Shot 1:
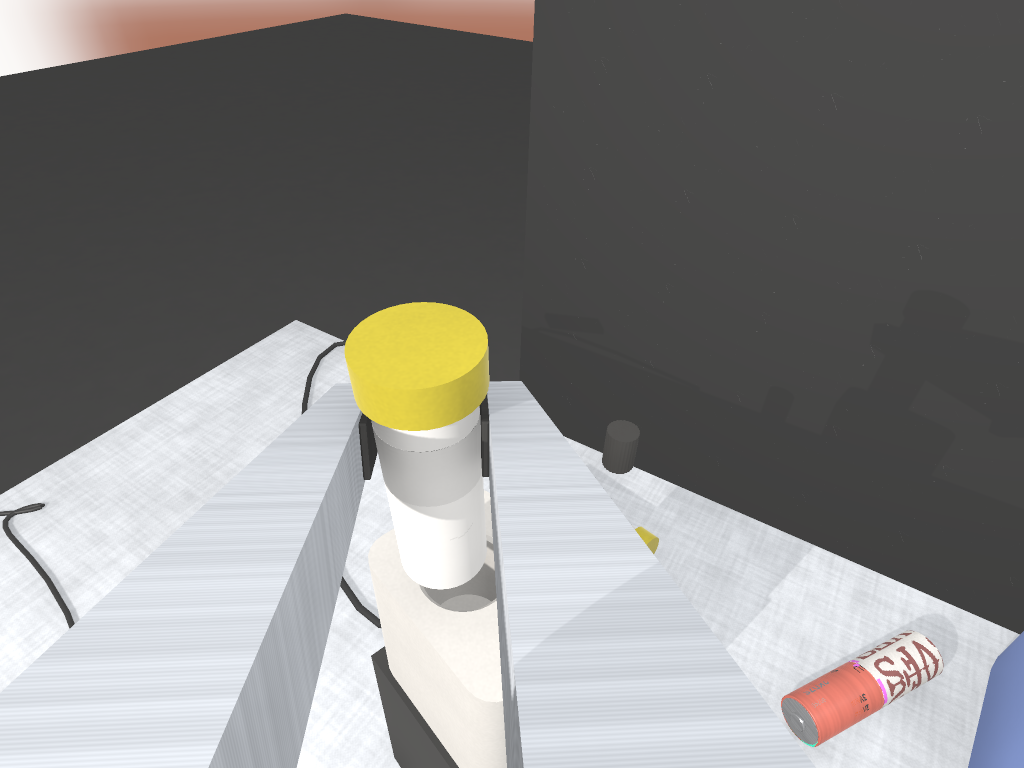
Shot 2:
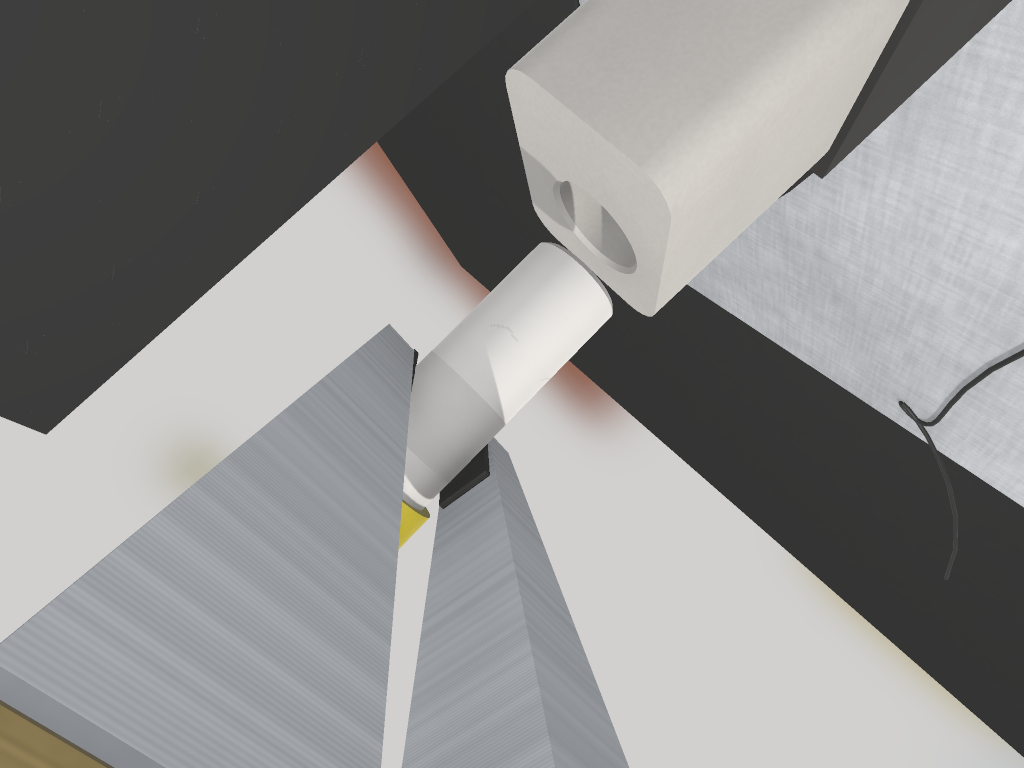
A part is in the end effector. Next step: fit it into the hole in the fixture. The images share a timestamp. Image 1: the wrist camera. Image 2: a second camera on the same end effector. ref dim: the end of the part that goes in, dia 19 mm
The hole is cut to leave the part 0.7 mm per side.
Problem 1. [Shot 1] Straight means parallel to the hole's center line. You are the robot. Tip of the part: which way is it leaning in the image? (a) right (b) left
a

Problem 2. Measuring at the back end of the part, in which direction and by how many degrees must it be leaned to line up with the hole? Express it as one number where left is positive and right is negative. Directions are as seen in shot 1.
-1.9°

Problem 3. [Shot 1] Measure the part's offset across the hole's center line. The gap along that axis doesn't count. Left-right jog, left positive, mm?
-4.5 mm

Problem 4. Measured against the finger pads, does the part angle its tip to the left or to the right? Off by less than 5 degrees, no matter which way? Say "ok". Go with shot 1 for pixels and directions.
ok

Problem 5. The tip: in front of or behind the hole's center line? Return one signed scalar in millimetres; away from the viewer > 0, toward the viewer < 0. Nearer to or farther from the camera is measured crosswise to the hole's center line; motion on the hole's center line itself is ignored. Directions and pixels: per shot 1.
-1.4

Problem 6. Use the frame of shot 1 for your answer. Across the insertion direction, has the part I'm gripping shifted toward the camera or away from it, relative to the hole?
It has shifted toward the camera.
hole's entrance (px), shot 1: (464, 569)
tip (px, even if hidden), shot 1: (444, 553)
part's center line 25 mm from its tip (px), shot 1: (434, 480)
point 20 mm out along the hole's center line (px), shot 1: (462, 513)
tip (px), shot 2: (578, 277)
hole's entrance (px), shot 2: (594, 228)
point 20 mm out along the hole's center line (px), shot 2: (515, 300)
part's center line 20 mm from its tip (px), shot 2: (503, 353)
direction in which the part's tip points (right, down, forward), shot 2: [0.70, -0.71, 0.09]
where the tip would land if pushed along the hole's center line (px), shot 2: (611, 246)
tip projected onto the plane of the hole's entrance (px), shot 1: (445, 575)

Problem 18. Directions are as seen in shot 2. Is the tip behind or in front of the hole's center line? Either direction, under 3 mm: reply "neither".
neither

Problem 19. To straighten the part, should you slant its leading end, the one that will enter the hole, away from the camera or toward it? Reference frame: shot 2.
toward

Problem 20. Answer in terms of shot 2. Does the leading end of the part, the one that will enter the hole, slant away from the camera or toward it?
away
